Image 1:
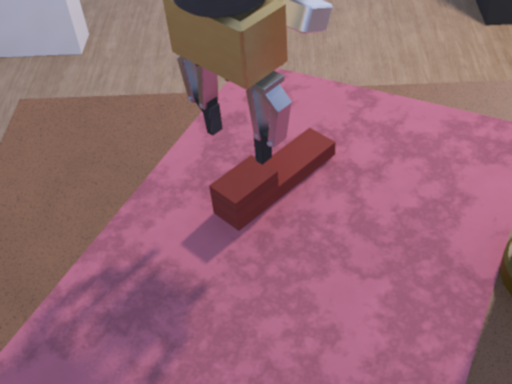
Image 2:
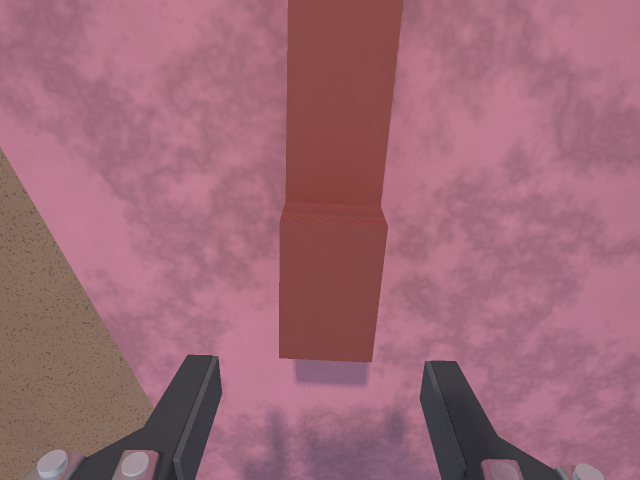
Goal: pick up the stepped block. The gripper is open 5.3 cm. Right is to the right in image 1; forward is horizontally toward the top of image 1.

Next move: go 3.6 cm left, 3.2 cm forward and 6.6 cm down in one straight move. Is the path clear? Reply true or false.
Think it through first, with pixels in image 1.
Path of the gripper's tip: (238, 144) to (208, 174)
Height above the table: 7.9 cm to 1.2 cm
After 5.1 cm, a finger hits the stepped block at (243, 172).
Answer: false
